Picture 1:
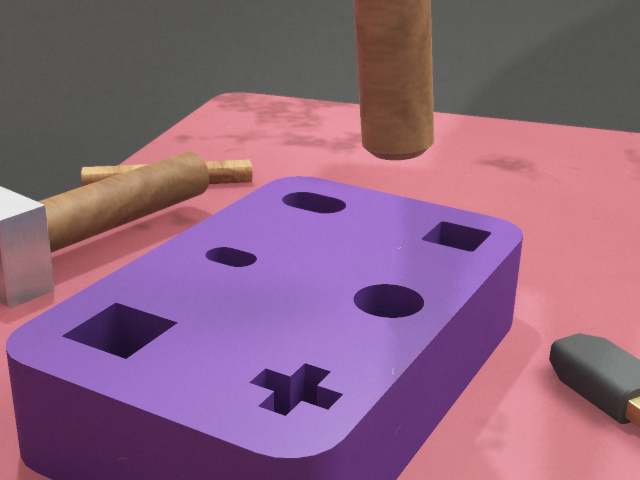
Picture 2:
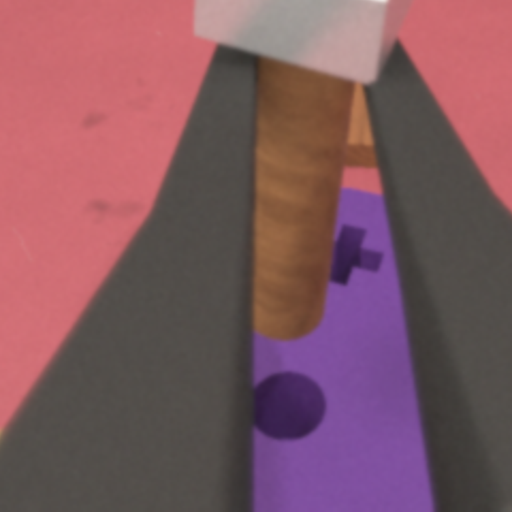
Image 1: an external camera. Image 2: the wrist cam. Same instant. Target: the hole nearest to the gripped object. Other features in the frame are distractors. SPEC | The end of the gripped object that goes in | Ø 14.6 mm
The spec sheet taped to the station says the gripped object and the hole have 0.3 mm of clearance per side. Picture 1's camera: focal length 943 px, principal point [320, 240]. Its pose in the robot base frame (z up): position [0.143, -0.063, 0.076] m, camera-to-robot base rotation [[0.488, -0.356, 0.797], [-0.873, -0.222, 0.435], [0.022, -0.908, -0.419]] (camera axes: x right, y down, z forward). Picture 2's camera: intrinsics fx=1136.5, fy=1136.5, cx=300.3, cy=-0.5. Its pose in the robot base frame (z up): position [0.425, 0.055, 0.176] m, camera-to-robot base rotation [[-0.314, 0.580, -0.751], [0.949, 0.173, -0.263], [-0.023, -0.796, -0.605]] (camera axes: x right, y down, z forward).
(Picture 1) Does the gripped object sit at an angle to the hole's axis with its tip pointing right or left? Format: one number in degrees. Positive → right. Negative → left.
6
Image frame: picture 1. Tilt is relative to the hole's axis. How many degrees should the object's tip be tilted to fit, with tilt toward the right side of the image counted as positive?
-6°
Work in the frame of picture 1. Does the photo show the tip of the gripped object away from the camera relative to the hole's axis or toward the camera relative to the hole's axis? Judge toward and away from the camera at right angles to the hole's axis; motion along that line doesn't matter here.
away
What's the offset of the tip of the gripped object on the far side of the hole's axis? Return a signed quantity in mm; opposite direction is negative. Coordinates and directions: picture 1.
3.2
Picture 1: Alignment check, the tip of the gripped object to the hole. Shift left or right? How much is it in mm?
left, 0.1 mm
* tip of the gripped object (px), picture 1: [398, 151]
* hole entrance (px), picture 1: [388, 300]
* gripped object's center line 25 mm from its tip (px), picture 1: [393, 27]
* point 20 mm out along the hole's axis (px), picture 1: [393, 214]
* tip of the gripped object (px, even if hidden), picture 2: [282, 313]
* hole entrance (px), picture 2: [287, 405]
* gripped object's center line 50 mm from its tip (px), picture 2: [303, 97]
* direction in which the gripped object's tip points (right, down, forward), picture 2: [-0.07, 0.80, 0.59]
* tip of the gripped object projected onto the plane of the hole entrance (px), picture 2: [287, 419]
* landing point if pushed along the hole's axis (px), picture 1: [389, 293]
